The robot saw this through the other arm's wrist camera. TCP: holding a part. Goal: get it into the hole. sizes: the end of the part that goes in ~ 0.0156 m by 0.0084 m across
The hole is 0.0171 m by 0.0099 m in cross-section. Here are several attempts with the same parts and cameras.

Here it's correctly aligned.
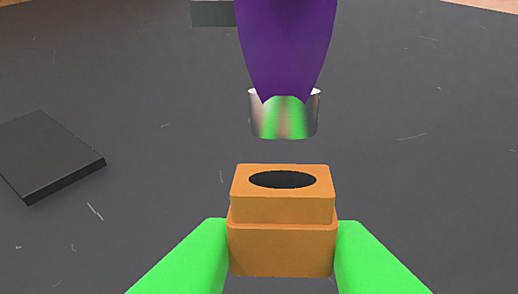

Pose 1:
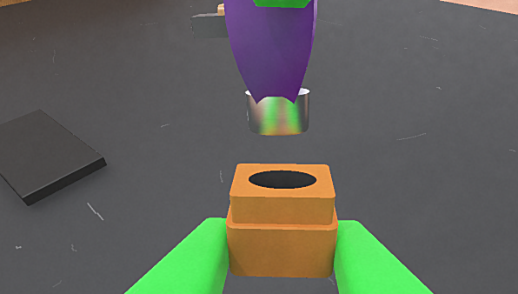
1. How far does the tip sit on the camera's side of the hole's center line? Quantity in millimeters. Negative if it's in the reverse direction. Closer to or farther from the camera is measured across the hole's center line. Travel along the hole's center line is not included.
-9.2
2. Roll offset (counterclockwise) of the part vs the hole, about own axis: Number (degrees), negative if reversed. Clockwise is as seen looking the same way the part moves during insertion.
-7.1
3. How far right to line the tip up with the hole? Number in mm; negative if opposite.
1.2
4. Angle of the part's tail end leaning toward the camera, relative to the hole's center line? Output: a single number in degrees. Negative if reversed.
1.4
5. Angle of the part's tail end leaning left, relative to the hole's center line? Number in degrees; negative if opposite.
2.7
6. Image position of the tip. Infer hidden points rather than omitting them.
(278, 129)
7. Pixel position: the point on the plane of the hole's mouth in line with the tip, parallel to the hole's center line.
(278, 163)

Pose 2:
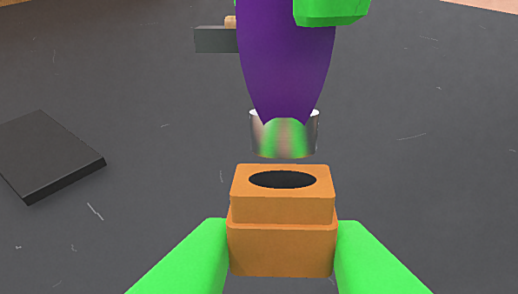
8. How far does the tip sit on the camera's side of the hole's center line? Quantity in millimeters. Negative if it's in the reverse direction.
0.0
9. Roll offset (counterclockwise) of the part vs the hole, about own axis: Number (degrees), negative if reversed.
0.0
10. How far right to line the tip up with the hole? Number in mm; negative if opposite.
-0.1
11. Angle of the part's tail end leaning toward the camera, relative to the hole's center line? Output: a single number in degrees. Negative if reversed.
-0.1
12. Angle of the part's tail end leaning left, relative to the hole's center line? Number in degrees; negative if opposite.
0.0
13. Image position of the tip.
(283, 151)
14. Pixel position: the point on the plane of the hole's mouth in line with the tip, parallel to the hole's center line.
(282, 179)
